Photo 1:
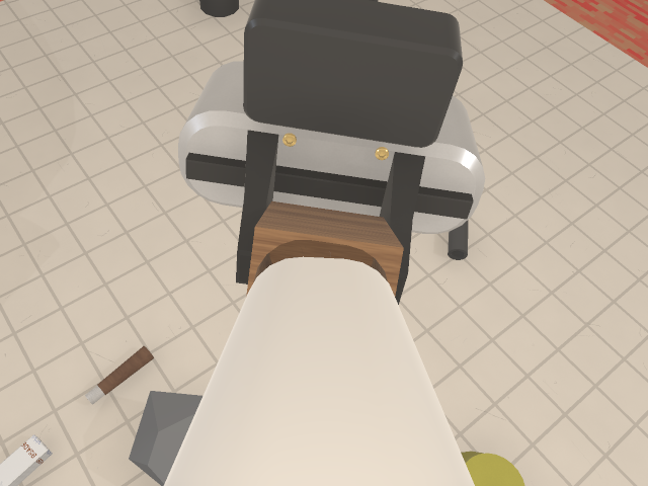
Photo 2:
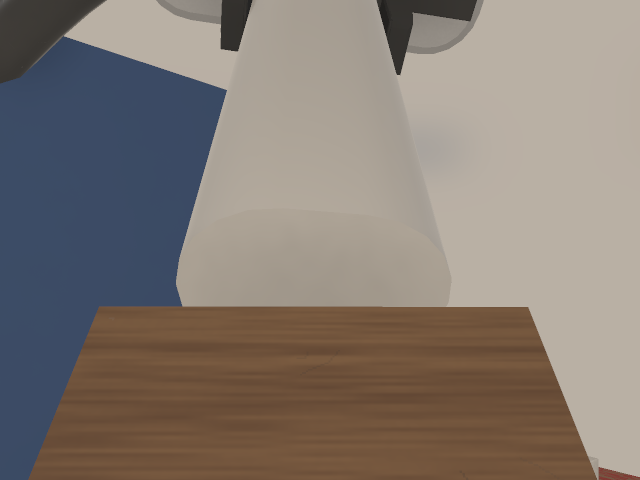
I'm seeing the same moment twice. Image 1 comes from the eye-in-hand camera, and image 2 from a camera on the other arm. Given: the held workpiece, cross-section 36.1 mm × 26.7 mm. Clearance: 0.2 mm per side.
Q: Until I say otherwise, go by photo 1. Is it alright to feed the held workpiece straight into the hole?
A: No. Twist the held workpiece 5° clockwise, as seen from its tail end. Then push it straight in.
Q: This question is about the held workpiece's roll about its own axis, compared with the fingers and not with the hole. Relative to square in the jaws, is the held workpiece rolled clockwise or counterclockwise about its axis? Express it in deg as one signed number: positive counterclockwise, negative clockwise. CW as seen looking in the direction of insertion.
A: -3
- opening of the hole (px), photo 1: (321, 291)
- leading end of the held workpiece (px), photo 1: (321, 312)
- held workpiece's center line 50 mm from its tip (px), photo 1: (321, 417)
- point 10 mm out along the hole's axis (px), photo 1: (321, 303)
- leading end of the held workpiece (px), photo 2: (314, 292)
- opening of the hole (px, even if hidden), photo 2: (314, 403)
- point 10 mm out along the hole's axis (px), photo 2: (314, 333)
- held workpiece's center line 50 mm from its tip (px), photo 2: (314, 117)
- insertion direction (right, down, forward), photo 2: [0.01, 0.63, -0.78]
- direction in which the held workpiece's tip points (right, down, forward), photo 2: [0.01, 0.63, -0.78]
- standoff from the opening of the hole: 17 mm
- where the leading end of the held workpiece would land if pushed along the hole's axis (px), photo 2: (314, 403)
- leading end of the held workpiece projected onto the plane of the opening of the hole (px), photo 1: (321, 292)
